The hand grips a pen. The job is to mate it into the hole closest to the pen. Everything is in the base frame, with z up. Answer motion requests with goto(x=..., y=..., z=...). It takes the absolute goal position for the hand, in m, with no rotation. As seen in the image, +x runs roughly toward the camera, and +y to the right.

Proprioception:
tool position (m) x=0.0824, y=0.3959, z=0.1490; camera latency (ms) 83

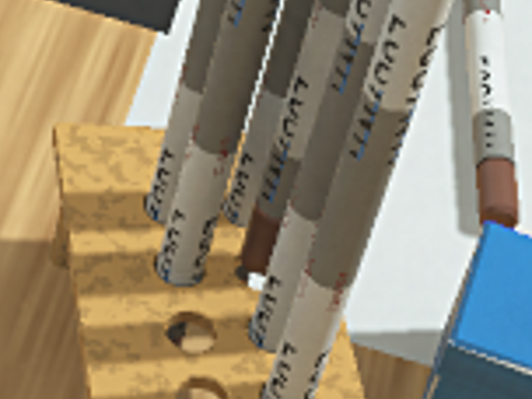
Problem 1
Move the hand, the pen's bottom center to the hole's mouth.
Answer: goto(x=0.0822, y=0.3961, z=0.1472)
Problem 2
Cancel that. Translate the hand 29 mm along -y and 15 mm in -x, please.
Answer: goto(x=0.0674, y=0.3669, z=0.1490)
